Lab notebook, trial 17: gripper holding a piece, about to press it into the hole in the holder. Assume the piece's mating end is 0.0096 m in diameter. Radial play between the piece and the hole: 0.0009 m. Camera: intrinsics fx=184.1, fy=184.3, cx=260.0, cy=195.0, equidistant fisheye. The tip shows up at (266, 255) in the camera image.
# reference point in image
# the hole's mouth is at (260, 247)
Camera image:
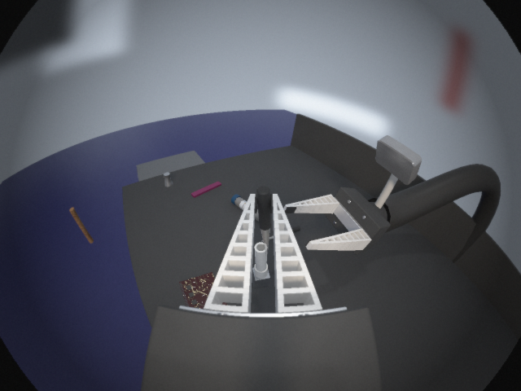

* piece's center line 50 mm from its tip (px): (265, 227)
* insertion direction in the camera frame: [0.01, 0.77, 0.63]
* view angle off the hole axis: 35 degrees
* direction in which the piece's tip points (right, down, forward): [0.05, 0.77, 0.63]
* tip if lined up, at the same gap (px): (260, 241)
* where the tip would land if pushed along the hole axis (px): (266, 260)
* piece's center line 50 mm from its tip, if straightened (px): (267, 227)
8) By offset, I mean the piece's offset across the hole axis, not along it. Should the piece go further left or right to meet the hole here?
left
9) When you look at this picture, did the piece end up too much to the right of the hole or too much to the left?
right
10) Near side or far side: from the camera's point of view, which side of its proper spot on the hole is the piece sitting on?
Near side
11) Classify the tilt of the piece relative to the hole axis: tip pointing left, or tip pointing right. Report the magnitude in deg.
right, 2 degrees
